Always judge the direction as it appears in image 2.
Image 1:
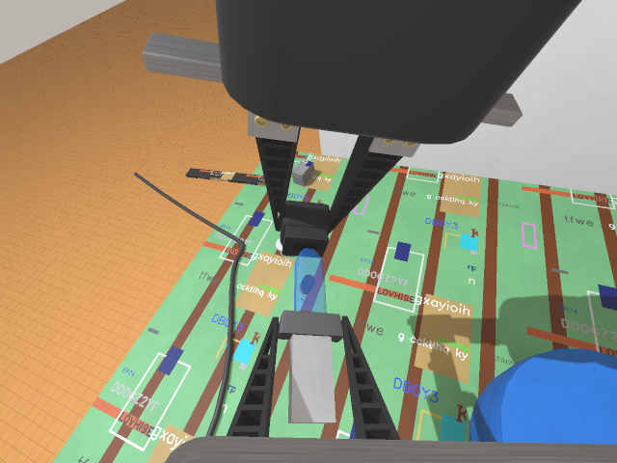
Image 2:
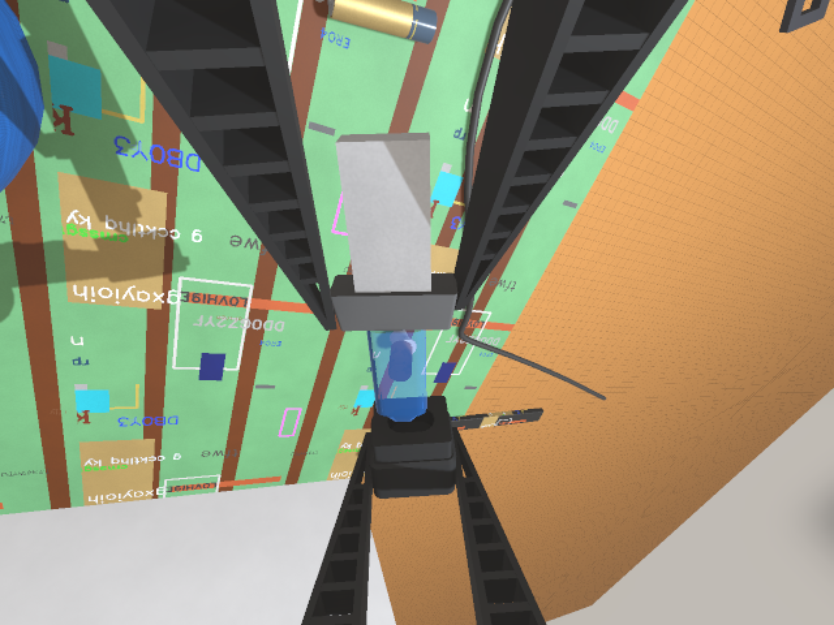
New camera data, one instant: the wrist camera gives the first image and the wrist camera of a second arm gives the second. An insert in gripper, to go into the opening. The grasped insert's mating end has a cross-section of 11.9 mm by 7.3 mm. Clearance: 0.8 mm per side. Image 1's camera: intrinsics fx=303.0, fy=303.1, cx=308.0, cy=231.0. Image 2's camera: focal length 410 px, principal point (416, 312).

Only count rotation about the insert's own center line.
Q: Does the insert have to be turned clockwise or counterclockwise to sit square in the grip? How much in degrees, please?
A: counterclockwise, 14 degrees
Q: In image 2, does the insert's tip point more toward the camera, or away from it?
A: away
